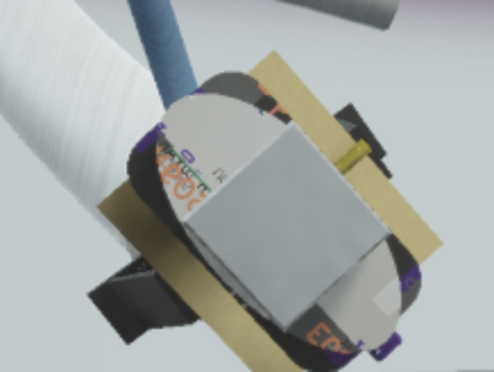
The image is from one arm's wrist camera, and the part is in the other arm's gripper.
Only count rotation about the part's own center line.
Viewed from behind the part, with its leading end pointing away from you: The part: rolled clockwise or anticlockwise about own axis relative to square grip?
clockwise
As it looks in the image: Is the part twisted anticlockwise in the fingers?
yes
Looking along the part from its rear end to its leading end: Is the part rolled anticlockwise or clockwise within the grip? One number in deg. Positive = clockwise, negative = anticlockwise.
6
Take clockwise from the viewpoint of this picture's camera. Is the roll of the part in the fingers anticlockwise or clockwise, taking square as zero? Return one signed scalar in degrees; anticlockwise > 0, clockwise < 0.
6
